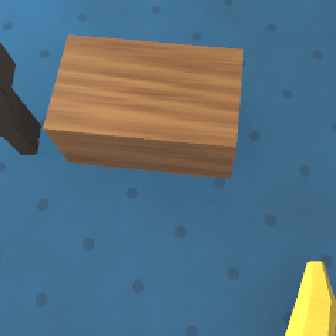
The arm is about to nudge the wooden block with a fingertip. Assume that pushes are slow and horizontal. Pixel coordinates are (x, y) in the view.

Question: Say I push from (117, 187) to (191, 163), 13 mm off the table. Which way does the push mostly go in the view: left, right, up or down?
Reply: right

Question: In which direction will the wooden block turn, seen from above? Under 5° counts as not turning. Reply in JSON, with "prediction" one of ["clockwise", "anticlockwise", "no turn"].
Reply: {"prediction": "anticlockwise"}
